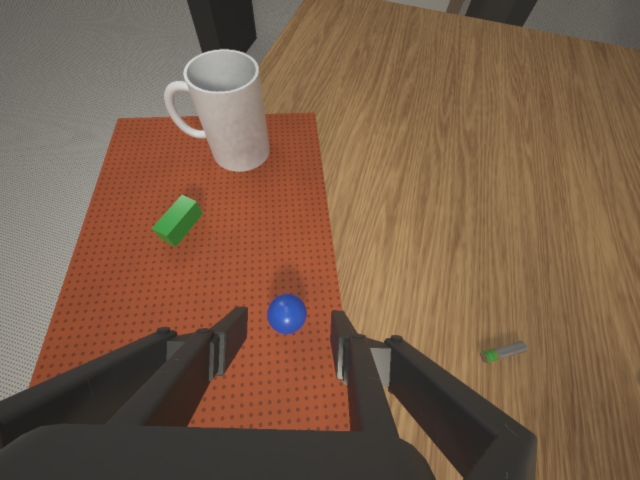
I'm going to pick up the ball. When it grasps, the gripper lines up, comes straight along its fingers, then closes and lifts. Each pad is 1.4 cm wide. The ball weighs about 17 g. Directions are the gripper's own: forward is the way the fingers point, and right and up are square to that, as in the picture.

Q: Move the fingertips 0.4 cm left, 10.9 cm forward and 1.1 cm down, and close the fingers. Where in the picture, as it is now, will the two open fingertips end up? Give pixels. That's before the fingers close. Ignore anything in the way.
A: (268, 298) and (317, 300)

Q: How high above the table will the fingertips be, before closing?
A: 4.0 cm

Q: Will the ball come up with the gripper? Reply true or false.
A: false
